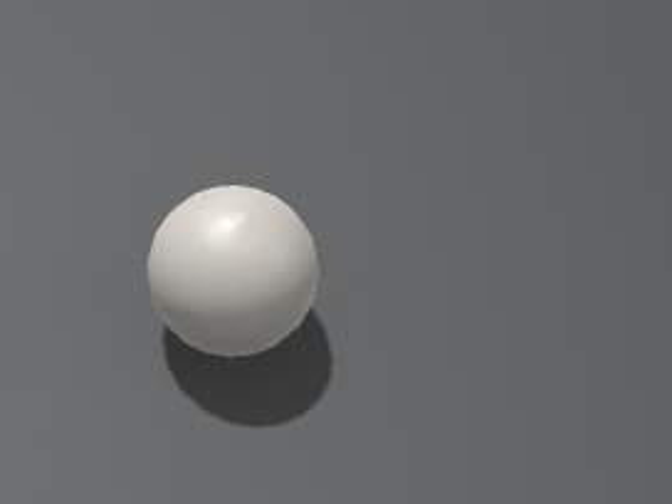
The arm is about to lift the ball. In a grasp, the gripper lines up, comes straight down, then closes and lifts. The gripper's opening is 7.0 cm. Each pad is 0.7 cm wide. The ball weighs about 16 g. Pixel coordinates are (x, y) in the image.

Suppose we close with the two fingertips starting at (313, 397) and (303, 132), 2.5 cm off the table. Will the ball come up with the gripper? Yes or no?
No
